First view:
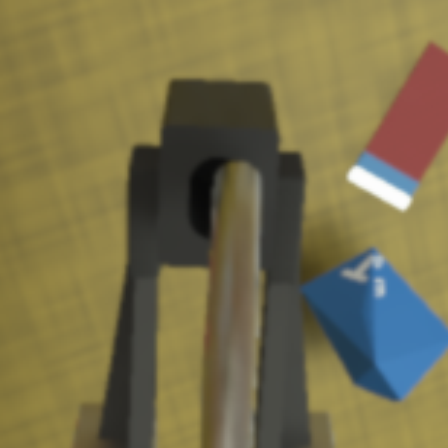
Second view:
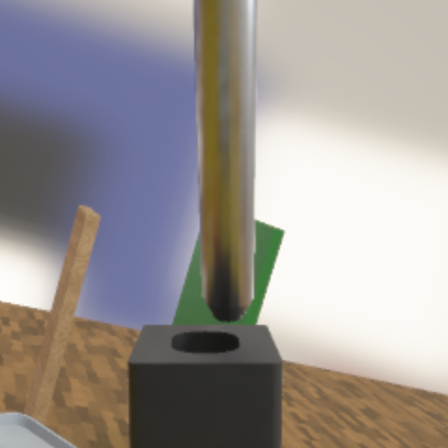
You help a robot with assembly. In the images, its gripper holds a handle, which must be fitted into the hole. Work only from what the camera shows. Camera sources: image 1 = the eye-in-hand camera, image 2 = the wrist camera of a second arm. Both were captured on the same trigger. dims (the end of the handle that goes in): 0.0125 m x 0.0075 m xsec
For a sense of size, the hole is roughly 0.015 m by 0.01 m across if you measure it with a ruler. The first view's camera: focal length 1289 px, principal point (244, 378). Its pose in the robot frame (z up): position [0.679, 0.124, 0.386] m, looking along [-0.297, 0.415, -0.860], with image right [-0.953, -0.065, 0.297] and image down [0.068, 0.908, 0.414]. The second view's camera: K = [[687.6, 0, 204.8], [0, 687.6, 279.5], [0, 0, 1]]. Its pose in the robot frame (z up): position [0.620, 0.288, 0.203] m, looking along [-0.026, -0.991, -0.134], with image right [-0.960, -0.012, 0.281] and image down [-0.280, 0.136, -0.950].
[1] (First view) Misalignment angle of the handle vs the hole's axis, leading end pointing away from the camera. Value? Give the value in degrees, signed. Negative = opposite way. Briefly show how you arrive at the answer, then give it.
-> If it were straight, the handle would be seen about 16° from end-on
It's seen about 37° from end-on
Its back end leans 37 - 16 = 21° farther from the camera, so its leading end points closer to the camera
=> -21
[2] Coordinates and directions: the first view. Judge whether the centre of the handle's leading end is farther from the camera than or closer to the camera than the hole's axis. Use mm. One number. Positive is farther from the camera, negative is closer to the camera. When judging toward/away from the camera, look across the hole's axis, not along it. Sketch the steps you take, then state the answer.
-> The first view: leading end at (238, 178), hole at (217, 199)
The second view: leading end at (227, 309), hole at (205, 341)
Let g be the gap along the axis, d the offset away from the first view's camera, and s the offset to the right in the first view
s ≈ 3.7 mm
In the first view it looks -3.5 mm out along the axis: 0.29 g + 0.96 d - 0.03 s = -3.5
In the second view it looks 4.9 mm out along the axis: 0.97 g - 0.22 d + 0.02 s = 4.9
Solving: g = 3.9 mm, d = -4.7 mm
=> -4.7
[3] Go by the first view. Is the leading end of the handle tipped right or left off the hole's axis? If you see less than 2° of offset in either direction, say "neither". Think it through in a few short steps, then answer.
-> Leading end at (238, 178)
50 mm back along its center line: (228, 395)
If it were straight, that would be at (243, 282)
The difference has a component of 17.6 px left
At about 7.29 px/mm, that's 17.6 / 7.29 = 2.4 mm
Its back end leans asin(2.4 / 50) = 3° that way, so its leading end points right
=> right
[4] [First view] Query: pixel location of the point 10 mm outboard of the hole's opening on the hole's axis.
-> (217, 217)
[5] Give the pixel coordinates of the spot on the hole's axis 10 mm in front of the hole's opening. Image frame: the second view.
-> (205, 274)
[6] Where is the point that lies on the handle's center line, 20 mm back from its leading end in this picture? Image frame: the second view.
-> (226, 187)
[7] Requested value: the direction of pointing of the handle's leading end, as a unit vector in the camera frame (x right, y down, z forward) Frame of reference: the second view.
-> [0.02, 0.87, 0.49]
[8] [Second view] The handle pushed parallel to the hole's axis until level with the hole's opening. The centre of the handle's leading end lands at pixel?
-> (227, 334)
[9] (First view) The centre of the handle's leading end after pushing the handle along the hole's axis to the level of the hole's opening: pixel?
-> (238, 172)
